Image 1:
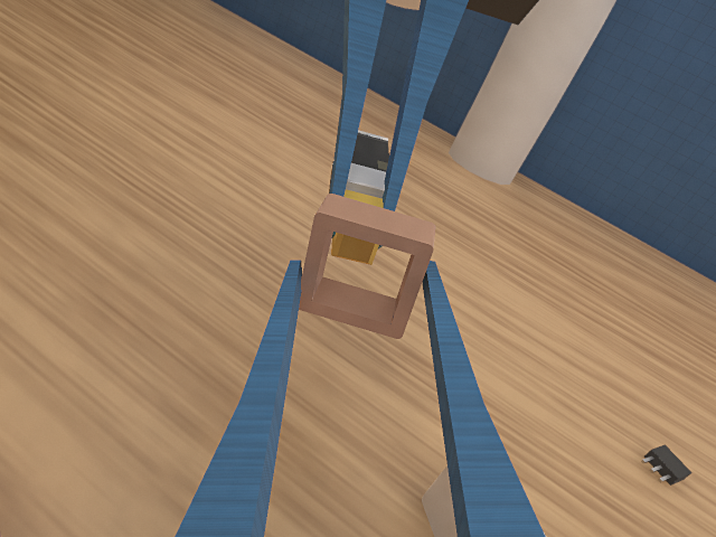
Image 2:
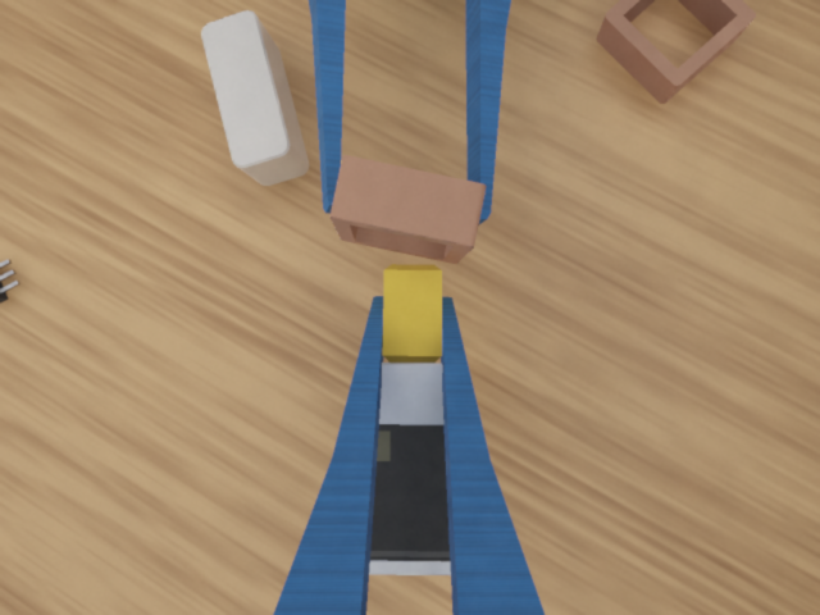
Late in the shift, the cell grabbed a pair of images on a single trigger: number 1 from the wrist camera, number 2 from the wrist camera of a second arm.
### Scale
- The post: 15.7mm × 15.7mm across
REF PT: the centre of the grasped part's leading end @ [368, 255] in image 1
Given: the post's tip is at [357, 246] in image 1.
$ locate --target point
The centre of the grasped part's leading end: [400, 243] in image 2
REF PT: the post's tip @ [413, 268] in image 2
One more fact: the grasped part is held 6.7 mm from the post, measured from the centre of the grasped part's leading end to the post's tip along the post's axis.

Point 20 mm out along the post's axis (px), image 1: [356, 281]
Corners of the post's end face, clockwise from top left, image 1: [345, 229], [377, 237], [368, 263], [337, 255]
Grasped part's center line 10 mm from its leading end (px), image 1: [363, 269]
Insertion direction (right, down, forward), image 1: [0.01, -0.60, 0.80]
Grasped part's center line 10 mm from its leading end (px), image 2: [407, 209]
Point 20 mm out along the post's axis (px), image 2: [413, 200]
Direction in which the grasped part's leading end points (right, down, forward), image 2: [-0.20, 0.98, -0.05]
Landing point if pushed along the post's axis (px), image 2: [400, 267]
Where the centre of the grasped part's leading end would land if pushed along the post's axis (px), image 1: [368, 244]
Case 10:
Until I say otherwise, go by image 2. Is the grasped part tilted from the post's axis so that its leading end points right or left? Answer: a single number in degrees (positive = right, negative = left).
-11
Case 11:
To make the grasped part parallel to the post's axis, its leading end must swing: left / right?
Right
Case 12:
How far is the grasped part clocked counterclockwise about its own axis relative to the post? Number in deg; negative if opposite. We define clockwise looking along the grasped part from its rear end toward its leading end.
+3
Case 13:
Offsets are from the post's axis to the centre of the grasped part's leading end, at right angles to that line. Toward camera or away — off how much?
2.0 mm toward the camera.
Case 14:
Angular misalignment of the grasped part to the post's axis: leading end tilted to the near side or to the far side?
Far side
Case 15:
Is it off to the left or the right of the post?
left
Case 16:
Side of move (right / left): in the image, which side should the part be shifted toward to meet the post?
Right
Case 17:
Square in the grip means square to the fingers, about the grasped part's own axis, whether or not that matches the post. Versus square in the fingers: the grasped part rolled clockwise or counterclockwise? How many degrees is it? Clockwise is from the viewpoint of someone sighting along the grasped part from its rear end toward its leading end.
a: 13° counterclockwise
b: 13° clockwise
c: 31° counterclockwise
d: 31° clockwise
b
